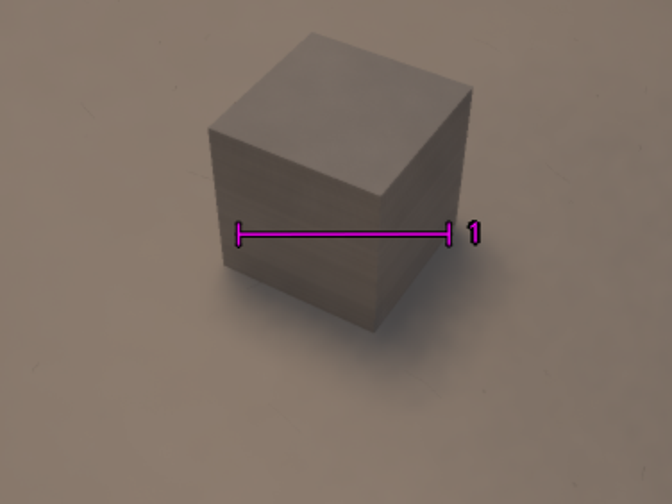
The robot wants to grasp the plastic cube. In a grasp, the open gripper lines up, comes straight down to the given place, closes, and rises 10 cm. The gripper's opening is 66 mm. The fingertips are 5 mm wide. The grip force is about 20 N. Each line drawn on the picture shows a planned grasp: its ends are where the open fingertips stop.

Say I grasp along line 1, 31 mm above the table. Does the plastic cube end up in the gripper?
No.
